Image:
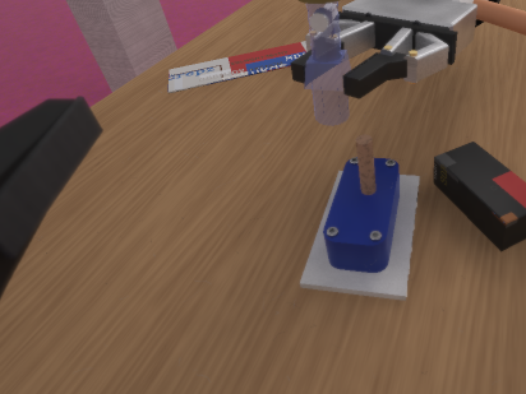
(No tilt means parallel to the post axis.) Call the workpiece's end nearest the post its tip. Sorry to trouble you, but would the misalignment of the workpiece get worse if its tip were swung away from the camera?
No
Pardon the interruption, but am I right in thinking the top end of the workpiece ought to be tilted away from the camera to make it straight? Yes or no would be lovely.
No
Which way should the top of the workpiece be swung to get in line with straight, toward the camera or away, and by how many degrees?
Toward the camera, 2°
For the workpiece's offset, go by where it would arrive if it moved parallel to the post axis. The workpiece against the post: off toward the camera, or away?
away
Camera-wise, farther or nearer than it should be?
Farther
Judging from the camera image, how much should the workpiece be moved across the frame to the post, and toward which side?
15.4 mm toward the right
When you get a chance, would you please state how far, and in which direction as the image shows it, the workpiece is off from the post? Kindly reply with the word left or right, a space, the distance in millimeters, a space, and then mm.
left 15.4 mm
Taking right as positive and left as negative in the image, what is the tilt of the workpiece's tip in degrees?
-2°
